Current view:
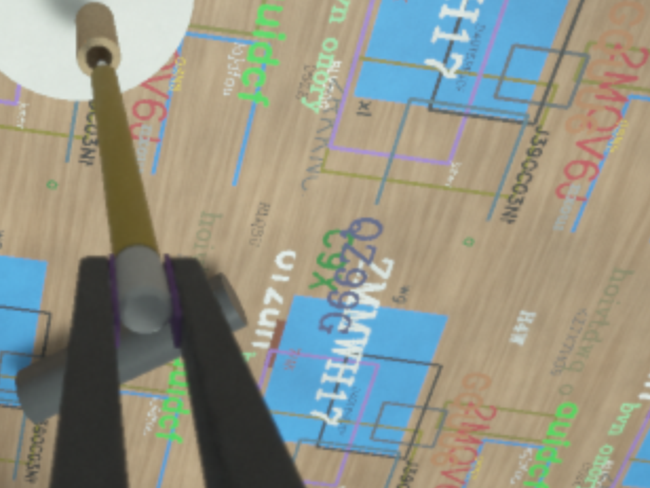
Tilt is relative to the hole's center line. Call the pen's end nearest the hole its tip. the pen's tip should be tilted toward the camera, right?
yes
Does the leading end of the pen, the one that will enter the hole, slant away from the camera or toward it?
away
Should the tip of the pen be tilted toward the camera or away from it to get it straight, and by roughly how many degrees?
Toward the camera, 4°
